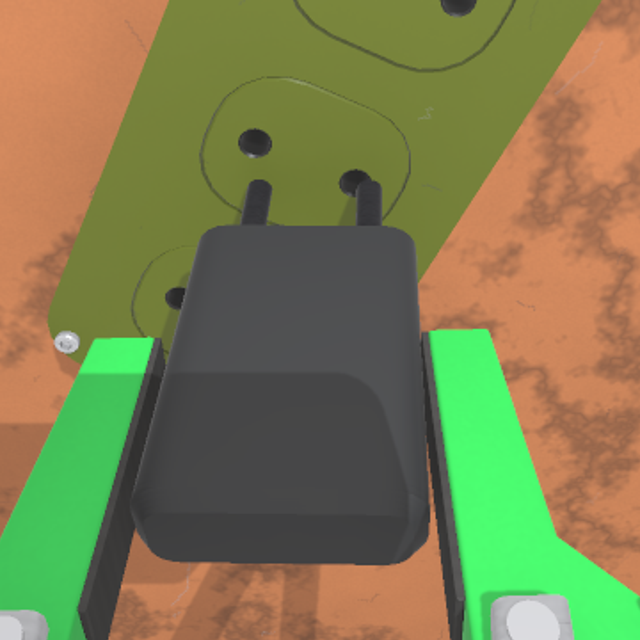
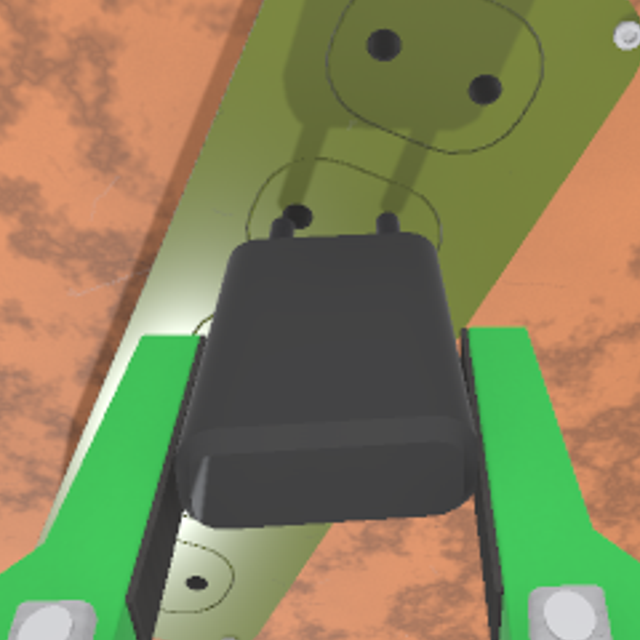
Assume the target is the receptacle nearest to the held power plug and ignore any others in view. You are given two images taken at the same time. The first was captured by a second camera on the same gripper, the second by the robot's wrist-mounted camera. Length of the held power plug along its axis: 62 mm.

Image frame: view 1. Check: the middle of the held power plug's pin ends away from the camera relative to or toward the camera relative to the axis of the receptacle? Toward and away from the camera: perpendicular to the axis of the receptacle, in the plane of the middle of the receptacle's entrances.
Away
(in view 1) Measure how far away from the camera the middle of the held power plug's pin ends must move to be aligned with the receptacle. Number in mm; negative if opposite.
-3.6
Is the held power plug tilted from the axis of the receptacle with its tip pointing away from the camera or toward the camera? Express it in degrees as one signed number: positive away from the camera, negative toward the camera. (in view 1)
-7
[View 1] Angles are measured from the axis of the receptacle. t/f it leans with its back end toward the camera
false
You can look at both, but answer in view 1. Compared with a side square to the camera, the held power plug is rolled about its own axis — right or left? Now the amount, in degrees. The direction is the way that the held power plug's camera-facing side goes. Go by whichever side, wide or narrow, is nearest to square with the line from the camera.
7° left
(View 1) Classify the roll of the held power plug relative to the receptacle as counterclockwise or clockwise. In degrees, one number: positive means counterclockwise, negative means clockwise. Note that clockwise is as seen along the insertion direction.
26
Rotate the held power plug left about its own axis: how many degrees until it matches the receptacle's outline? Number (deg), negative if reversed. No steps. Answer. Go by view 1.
-26
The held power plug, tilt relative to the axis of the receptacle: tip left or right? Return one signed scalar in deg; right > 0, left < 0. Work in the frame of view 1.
2
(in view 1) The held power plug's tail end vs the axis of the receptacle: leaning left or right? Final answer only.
Left
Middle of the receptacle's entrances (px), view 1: x=306, y=163
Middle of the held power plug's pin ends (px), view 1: x=314, y=187
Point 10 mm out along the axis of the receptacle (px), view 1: x=303, y=195
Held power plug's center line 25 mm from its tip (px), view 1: x=304, y=294
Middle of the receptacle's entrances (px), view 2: x=344, y=234
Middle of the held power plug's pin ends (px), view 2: x=335, y=223
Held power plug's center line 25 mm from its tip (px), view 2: x=333, y=299
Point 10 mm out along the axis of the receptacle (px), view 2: x=342, y=267
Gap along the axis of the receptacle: 1.8 mm
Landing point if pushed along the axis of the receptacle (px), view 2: x=335, y=218
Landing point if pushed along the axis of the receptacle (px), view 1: x=315, y=181
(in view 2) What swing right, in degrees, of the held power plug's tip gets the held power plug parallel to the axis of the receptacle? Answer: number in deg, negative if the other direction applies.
2
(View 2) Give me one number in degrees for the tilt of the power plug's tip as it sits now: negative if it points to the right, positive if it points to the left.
+2°
